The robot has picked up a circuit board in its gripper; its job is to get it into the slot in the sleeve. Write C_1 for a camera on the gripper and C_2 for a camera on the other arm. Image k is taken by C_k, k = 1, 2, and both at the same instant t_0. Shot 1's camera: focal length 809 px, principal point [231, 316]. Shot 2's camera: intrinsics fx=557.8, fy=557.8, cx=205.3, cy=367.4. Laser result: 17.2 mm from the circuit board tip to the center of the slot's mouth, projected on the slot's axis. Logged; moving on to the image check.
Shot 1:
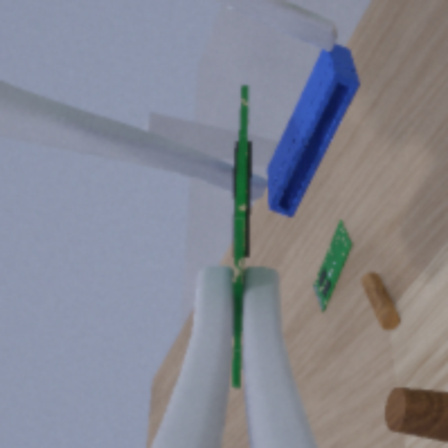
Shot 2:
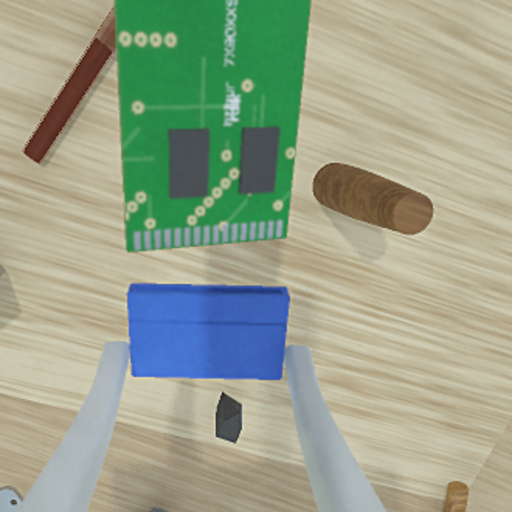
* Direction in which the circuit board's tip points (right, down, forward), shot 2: [-0.03, 0.86, 0.51]

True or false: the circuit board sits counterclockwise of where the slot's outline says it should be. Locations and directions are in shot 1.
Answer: True.

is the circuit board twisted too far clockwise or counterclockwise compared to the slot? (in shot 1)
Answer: counterclockwise

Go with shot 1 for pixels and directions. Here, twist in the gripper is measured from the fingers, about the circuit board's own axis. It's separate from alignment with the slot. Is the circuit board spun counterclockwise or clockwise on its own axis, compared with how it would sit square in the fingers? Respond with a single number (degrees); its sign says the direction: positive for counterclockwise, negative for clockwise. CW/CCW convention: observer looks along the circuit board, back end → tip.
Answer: 0.0
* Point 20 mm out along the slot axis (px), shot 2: [210, 207]
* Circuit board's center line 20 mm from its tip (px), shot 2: [212, 138]
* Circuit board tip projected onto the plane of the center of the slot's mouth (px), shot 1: [244, 125]
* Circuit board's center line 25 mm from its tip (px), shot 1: [241, 213]
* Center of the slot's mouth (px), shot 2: [208, 289]
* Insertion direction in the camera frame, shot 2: [-0.02, 0.86, 0.50]
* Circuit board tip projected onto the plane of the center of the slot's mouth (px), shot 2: [207, 321]

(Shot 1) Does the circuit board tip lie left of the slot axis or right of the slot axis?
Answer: Left

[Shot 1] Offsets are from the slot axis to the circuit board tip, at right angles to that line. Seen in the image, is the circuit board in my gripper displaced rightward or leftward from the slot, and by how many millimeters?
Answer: Leftward, 16.1 mm
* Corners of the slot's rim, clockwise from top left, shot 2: [136, 285], [280, 288], [282, 293], [134, 290]
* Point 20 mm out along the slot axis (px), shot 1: [317, 189]
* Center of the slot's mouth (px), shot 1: [312, 150]
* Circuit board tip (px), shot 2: [209, 244]
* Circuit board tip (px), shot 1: [243, 157]

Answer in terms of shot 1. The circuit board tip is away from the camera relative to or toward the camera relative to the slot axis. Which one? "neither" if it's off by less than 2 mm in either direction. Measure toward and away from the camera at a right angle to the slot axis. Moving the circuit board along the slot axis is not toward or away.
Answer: Toward

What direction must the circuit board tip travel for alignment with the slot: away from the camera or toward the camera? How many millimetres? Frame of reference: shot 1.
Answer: 8.1 mm away
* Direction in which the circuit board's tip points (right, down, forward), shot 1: [0.03, -0.61, 0.79]

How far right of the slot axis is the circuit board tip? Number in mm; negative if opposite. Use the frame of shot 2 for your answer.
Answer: 0.0

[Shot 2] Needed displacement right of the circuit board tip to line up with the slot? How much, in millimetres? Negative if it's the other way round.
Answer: 0.0

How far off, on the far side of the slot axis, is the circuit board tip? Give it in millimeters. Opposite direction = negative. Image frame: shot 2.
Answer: -18.0

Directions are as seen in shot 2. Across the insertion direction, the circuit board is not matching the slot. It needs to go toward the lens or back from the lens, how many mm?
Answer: Back from the lens, 18.0 mm.
